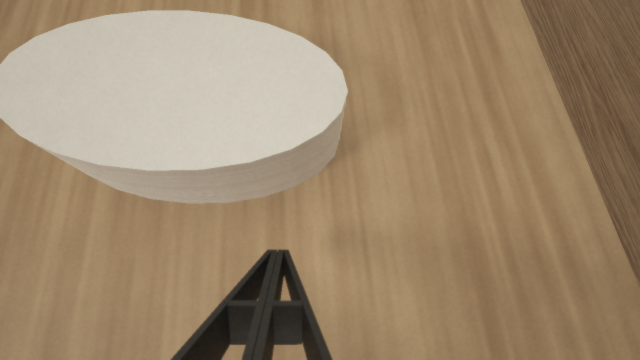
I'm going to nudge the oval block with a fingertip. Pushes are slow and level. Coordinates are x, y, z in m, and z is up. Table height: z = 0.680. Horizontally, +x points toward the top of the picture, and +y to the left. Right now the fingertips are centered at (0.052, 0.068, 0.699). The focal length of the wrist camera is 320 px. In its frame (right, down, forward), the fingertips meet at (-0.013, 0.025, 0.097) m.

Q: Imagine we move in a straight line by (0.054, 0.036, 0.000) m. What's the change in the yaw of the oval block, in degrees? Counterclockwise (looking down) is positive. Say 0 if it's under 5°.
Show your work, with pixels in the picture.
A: The push goes from (278, 261) to (184, 108).
In the picture, it goes mostly up.
The center of mass is at (189, 110). Projected to the push's height, it's at (187, 106).
The push's line passes through the center of mass.
Pushing up, through the center of mass, slides it with almost no turn.
Answer: 0
